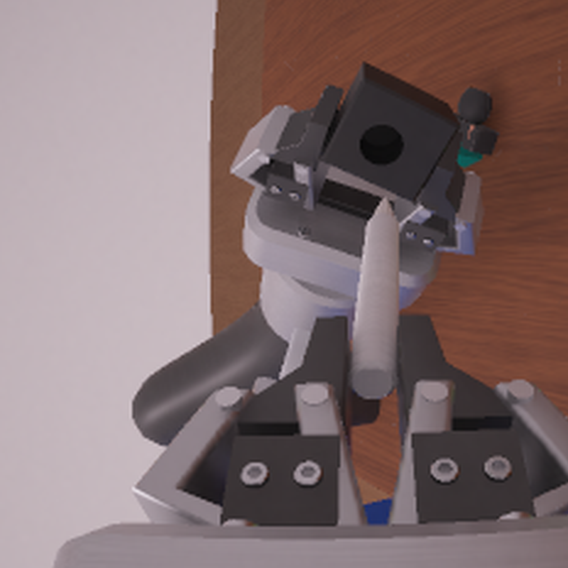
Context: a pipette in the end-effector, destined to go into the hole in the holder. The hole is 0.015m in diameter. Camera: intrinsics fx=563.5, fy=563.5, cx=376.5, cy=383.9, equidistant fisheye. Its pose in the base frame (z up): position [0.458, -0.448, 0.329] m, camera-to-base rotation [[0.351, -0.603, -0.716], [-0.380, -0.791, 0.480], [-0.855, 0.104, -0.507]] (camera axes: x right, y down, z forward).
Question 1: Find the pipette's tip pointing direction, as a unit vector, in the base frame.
[-0.15, 0.86, -0.49]

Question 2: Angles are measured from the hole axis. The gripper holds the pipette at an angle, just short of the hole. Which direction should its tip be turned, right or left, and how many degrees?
Left, 3 degrees

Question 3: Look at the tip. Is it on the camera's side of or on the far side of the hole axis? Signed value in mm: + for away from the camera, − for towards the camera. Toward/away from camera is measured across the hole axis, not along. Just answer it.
16.8

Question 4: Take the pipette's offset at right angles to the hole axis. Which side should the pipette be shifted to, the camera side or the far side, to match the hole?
The camera side, 16.8 mm.

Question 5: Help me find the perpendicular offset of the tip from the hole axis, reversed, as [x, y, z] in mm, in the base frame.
[15.3, 4.9, 5.2]

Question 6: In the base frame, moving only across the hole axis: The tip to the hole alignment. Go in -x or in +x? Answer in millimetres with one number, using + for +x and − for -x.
15.3

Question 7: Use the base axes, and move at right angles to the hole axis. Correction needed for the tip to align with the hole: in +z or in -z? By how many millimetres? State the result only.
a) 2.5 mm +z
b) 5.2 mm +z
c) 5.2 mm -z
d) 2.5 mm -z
b

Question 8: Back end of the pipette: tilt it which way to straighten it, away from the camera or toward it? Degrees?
Away from the camera, 2°

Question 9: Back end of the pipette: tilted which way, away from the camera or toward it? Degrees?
Toward the camera, 2°
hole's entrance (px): (381, 145)
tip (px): (385, 200)
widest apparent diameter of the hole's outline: 44 px
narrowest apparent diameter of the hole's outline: 40 px
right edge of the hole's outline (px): (403, 143)
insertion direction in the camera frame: [-0.02, -0.67, 0.74]

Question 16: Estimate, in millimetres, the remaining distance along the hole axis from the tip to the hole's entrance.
Hard to tell at this size: probably 0 to 12 mm. A closer look would help.
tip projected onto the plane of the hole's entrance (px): (384, 189)
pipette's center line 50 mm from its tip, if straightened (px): (391, 273)
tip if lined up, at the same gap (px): (382, 153)
